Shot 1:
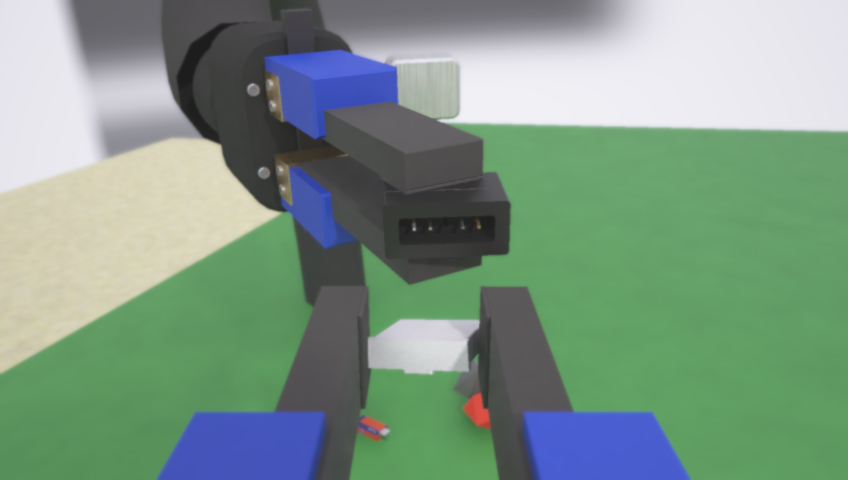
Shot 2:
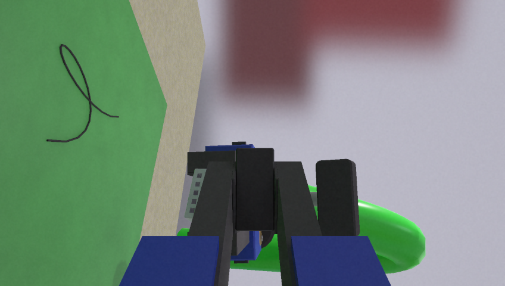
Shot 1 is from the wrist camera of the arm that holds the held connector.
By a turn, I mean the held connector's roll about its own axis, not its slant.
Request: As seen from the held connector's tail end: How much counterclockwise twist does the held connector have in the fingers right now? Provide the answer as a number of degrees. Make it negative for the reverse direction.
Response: 4

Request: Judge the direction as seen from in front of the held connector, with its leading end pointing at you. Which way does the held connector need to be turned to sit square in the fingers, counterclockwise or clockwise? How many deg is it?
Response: 4 deg counterclockwise

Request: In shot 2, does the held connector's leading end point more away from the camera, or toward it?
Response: Toward

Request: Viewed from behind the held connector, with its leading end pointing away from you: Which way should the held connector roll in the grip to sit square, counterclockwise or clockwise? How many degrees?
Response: 4 deg clockwise

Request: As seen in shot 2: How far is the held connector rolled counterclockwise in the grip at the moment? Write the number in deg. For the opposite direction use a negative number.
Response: -4
